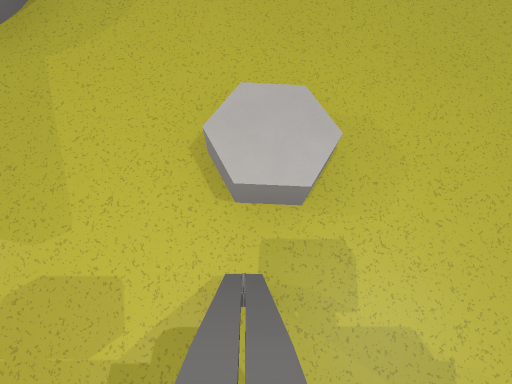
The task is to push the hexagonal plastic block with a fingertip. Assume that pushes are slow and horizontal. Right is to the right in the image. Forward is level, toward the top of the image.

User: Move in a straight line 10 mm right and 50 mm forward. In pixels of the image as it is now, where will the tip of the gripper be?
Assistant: (264, 178)

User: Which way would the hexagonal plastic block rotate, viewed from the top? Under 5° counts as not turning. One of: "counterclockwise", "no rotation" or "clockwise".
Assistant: no rotation

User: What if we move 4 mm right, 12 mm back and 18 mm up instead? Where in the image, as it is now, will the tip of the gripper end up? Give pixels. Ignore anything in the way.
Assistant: (254, 307)
